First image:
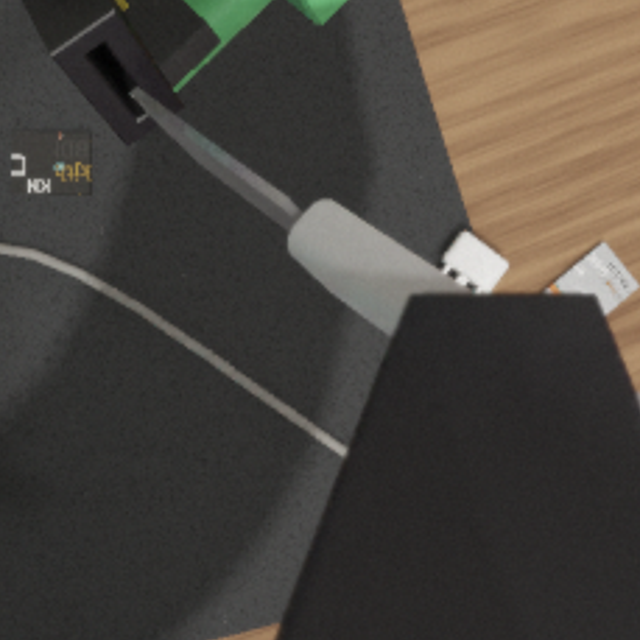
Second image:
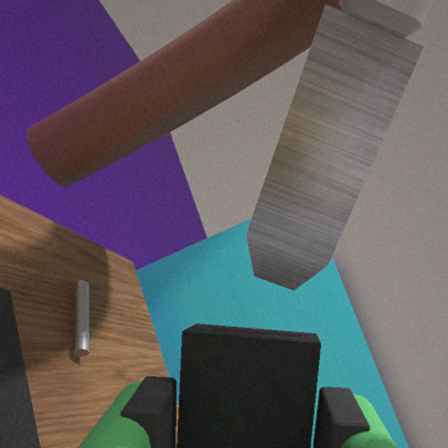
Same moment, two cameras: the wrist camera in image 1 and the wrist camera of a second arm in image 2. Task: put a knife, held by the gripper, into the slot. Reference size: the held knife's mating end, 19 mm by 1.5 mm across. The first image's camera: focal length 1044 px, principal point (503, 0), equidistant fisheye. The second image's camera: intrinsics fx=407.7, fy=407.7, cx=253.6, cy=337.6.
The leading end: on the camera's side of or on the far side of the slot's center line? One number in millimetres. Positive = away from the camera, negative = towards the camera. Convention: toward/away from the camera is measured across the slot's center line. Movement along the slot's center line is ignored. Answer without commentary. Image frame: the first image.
-4.1

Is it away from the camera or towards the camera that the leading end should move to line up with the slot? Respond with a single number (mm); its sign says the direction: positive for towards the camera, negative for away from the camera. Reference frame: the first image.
-4.1

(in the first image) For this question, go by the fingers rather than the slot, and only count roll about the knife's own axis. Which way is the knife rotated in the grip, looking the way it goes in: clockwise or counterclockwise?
counterclockwise

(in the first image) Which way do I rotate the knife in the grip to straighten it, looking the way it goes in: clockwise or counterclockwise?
clockwise

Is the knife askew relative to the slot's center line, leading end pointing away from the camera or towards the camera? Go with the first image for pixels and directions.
Away

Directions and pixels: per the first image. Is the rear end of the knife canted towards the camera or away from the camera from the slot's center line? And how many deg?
Towards, 18°

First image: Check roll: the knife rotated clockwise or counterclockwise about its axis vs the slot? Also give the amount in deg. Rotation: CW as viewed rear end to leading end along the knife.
Counterclockwise, 5°

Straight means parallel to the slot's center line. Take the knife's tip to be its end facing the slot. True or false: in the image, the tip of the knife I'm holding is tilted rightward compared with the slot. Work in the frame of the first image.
False
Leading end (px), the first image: (148, 110)
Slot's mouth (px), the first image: (121, 83)
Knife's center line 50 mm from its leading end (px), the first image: (323, 241)
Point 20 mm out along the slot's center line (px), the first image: (170, 162)
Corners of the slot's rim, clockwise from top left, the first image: (86, 55), (104, 43), (154, 109), (138, 120)
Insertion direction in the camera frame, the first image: [-0.61, -0.58, 0.54]
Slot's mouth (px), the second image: (253, 331)
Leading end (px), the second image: (274, 283)
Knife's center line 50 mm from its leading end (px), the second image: (374, 27)
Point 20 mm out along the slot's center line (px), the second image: (259, 244)
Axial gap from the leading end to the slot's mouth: 11.6 mm
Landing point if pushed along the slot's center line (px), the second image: (270, 334)
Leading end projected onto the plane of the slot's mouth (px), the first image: (120, 65)

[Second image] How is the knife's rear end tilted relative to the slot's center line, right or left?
Right

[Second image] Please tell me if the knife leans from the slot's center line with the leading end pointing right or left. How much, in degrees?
Left, 16°

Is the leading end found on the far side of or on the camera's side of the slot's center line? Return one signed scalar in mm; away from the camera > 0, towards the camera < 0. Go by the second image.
-2.0

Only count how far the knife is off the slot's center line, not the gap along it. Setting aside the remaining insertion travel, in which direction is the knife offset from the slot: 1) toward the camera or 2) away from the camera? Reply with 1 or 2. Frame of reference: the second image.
1
